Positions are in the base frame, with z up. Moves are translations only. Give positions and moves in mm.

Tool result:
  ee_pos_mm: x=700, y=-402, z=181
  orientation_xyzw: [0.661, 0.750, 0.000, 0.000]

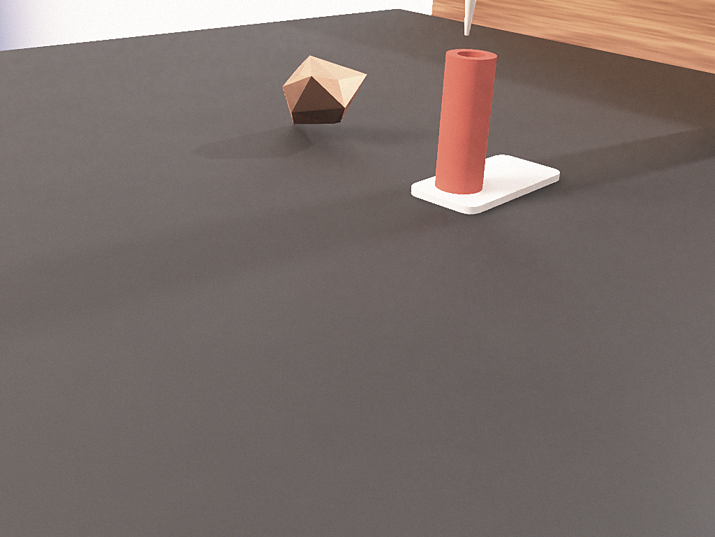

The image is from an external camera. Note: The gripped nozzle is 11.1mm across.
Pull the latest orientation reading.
[0.661, 0.750, 0.000, 0.000]
